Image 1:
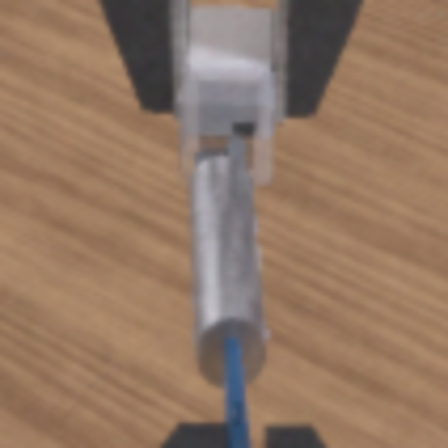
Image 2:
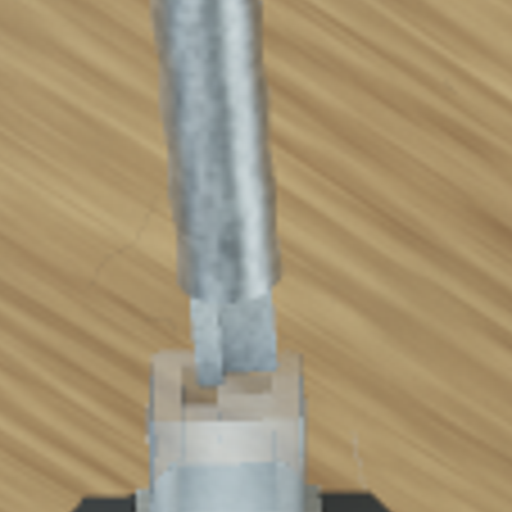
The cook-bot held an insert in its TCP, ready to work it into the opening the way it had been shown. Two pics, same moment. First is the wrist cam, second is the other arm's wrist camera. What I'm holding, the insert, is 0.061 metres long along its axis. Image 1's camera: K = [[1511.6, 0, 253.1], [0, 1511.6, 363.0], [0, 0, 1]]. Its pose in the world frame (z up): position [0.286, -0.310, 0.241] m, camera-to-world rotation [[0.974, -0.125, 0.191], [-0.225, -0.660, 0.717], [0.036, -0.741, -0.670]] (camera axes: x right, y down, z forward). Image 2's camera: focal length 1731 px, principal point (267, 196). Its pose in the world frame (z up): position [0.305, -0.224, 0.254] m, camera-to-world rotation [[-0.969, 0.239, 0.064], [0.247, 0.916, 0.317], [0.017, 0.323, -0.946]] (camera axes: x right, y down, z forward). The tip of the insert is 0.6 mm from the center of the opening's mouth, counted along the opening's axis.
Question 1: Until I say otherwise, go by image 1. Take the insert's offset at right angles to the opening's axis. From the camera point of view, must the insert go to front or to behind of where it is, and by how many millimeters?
To front, 1.3 mm

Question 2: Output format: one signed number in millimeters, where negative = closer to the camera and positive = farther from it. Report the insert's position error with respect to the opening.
1.3

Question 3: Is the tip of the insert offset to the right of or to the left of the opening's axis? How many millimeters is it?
Left, 0.7 mm

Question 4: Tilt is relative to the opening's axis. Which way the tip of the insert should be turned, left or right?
It should be turned to the right.

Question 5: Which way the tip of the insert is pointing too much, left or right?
It points too much to the left.
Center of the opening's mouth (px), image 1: (226, 145)
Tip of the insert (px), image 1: (218, 158)
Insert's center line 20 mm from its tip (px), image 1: (225, 268)
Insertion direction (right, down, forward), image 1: [0.02, -0.65, 0.76]
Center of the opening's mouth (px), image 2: (226, 384)
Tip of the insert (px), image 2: (238, 367)
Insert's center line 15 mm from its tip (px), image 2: (219, 157)
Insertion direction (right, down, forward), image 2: [0.00, 0.94, 0.35]
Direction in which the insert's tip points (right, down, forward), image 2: [0.07, 0.93, 0.35]
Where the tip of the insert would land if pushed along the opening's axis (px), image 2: (238, 376)
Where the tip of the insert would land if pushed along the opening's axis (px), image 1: (218, 154)

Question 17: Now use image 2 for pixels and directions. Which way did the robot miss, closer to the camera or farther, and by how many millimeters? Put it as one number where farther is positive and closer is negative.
+1.2 mm

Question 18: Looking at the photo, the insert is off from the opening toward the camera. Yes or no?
No
